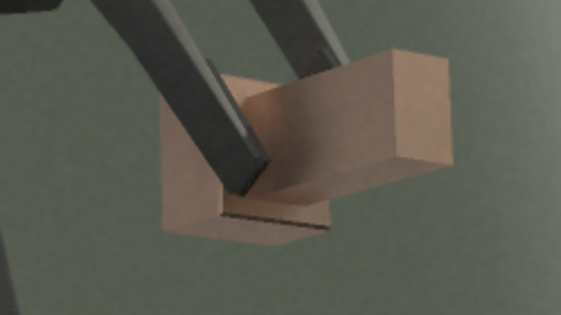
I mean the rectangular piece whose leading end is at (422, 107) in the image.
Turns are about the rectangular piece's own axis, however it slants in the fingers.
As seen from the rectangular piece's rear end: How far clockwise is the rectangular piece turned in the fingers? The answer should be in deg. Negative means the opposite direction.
-12
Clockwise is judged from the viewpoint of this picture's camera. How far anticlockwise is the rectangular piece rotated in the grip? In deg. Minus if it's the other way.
-12
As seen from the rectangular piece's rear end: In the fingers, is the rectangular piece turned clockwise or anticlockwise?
Anticlockwise
